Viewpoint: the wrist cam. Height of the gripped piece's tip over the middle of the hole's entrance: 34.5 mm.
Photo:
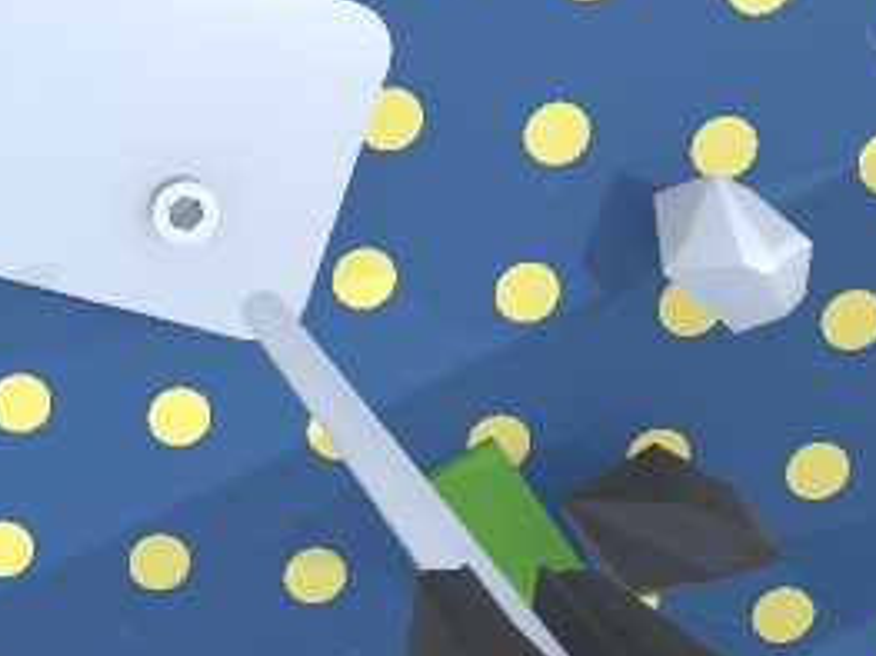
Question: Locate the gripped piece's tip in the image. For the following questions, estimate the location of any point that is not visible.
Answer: [260, 307]

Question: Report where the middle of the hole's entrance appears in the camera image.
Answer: [185, 213]

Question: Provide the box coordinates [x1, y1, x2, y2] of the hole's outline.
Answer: [167, 196, 203, 230]

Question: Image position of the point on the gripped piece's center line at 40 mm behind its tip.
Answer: [419, 517]

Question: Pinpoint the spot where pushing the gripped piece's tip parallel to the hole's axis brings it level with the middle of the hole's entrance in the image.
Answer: [184, 218]

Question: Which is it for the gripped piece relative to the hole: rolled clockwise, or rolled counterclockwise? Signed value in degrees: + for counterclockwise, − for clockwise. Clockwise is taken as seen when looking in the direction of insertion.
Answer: 14

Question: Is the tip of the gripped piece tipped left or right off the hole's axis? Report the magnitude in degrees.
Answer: left, 1°

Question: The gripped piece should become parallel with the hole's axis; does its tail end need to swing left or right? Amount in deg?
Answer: left, 1°

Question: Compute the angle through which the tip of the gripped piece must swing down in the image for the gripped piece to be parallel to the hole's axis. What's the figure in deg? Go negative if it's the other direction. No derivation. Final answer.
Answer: 5

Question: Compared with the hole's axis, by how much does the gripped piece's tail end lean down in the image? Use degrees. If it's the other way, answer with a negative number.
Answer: 5

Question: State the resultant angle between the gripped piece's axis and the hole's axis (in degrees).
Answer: 5°
